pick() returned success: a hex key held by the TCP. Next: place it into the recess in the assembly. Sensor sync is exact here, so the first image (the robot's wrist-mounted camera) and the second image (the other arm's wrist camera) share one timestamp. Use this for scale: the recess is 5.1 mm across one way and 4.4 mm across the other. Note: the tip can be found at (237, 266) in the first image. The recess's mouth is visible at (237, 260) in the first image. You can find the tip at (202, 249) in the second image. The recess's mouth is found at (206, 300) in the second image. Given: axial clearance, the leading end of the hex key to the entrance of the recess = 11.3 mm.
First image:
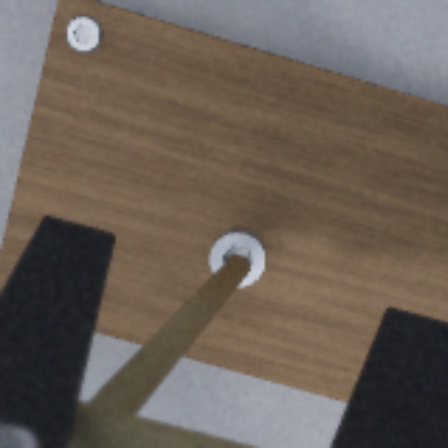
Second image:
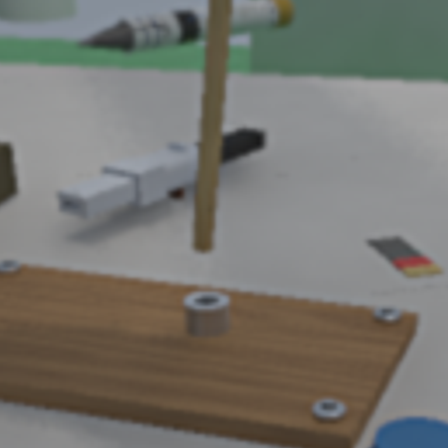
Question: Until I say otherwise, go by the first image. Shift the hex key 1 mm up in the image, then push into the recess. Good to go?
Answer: Not yet. That move goes the wrong way. Swing the hex key's rear end 6.9° right and 3.0° down in the image, pivoting on its tip. Turn it 3.6° clockwise, as seen from its rear end. Shift the hex key 1 mm down in the image. Then slide it straight in.
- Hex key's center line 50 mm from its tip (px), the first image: (175, 336)
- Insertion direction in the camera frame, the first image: [0.02, -0.29, 0.96]
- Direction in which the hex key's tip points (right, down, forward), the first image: [0.14, -0.24, 0.96]
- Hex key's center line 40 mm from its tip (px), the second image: (217, 40)
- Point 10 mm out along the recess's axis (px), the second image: (204, 253)
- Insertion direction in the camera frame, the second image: [0.00, 0.88, 0.48]
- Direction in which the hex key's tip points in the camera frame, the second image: [-0.12, 0.84, 0.52]
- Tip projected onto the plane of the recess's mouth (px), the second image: (204, 302)
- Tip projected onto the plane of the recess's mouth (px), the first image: (238, 252)
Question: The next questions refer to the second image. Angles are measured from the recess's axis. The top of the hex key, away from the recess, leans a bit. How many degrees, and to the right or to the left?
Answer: 6.5° to the right
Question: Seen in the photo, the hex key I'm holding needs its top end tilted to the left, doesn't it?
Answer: Yes
